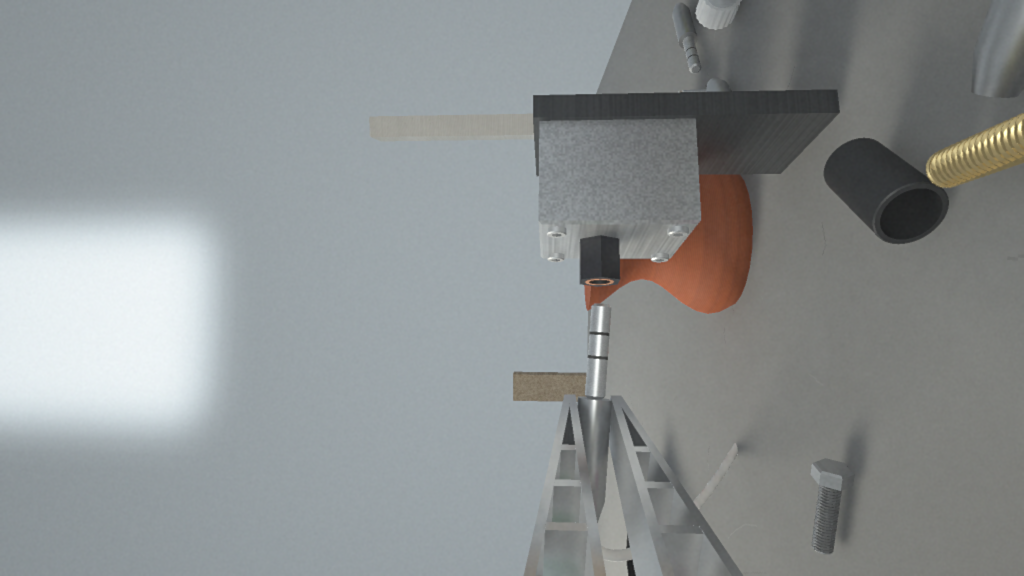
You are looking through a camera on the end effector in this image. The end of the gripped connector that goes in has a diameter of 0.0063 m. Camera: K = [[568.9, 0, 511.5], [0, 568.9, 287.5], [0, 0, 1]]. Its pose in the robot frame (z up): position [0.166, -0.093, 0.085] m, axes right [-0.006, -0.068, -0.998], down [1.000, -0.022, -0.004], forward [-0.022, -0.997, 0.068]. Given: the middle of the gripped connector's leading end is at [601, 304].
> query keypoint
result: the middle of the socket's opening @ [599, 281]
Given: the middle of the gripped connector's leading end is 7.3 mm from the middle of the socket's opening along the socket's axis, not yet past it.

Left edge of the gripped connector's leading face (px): [594, 303]
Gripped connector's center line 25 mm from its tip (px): [595, 382]
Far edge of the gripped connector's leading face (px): [601, 304]
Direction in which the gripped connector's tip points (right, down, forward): [0.09, -0.99, 0.09]
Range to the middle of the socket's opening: 18.6 cm
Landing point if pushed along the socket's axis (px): [601, 281]
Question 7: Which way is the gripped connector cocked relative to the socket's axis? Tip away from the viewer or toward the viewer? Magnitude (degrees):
6° toward
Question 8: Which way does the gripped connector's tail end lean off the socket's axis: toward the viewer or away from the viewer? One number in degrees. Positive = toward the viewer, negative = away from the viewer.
-6
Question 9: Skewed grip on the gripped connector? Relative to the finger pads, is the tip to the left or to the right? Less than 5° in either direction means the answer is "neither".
neither
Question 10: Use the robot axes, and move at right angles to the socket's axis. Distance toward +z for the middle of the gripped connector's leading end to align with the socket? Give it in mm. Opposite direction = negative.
0.6
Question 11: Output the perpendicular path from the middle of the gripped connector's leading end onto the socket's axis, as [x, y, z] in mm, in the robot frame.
[0.0, 0.0, 0.6]
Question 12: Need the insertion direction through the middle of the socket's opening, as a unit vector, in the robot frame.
[-0.98, -0.19, 0.00]
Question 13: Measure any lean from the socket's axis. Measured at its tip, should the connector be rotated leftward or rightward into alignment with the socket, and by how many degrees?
Leftward, 5°
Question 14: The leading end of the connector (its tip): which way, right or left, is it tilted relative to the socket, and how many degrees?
Right, 5°
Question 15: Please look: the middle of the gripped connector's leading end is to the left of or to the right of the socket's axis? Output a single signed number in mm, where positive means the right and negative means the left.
0.6
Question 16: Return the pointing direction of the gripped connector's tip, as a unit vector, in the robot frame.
[-0.99, -0.07, -0.08]
